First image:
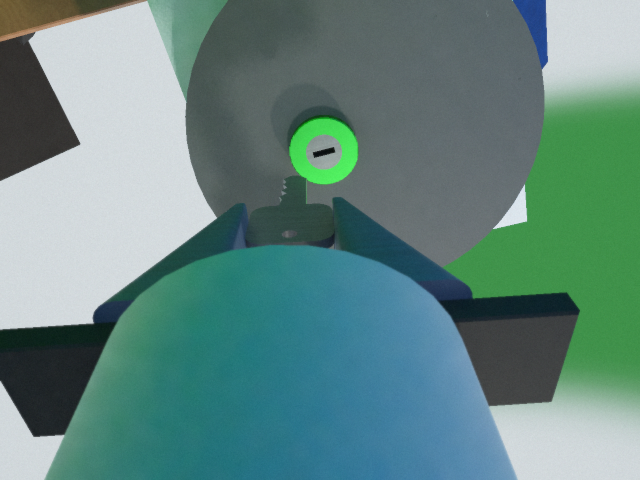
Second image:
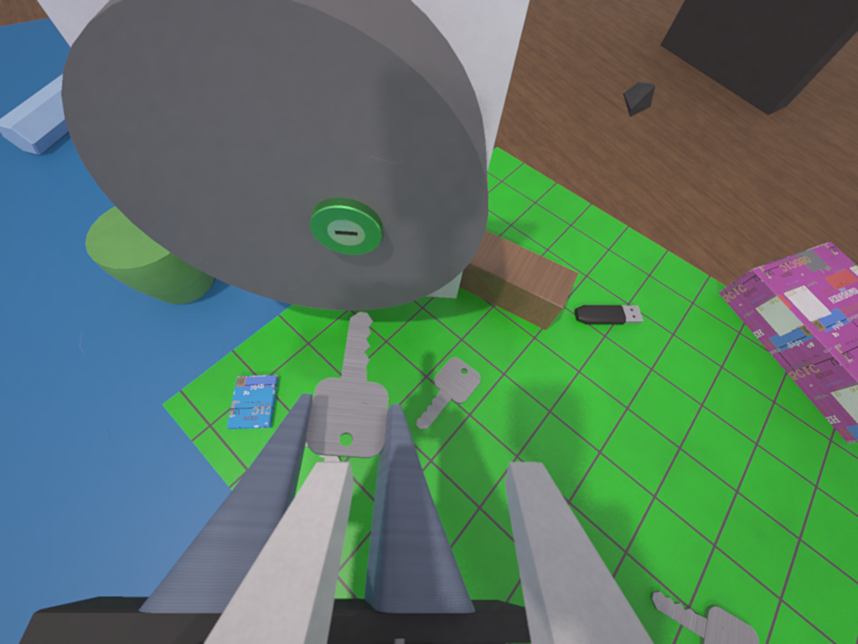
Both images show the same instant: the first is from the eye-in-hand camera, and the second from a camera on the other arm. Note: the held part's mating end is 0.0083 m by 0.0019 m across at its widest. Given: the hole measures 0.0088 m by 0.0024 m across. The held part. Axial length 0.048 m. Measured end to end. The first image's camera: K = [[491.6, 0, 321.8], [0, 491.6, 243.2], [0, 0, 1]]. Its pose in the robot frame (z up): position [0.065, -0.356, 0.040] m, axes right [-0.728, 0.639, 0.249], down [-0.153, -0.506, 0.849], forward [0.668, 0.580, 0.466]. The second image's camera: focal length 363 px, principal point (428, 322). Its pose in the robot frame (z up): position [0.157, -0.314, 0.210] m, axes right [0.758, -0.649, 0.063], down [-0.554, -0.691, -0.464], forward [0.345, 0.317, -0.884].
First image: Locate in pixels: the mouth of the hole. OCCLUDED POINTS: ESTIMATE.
(324, 152)
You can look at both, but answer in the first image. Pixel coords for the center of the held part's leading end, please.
(294, 178)
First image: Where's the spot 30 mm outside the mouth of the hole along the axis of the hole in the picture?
(326, 179)
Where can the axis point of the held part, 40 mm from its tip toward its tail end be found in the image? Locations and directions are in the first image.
(290, 232)
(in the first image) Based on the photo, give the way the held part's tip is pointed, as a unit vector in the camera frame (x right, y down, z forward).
[-0.02, -0.48, 0.88]
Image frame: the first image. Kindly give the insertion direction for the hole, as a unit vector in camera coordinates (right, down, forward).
[-0.02, -0.48, 0.88]
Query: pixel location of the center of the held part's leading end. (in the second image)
(363, 313)
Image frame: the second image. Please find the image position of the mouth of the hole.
(346, 233)
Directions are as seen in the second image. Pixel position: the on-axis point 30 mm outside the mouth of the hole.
(334, 299)
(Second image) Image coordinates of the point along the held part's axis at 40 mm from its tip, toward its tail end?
(347, 428)
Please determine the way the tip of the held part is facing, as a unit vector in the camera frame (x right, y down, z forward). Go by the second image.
[0.04, -0.88, 0.47]
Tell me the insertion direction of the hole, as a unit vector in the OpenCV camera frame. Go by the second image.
[0.04, -0.88, 0.47]
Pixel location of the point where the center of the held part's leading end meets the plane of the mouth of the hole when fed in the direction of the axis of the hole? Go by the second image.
(373, 242)
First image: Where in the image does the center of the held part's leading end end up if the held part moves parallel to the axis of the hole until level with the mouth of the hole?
(296, 148)
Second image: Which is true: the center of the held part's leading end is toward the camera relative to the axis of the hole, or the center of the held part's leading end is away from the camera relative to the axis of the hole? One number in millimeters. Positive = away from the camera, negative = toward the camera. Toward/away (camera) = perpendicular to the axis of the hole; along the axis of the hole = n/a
2.1
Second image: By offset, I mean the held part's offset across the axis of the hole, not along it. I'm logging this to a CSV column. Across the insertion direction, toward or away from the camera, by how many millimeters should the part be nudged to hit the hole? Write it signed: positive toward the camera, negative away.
2.1
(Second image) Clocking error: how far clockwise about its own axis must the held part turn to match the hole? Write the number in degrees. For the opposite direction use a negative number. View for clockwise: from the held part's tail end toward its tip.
-12
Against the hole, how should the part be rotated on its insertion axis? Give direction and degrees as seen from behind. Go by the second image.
Anticlockwise 12°
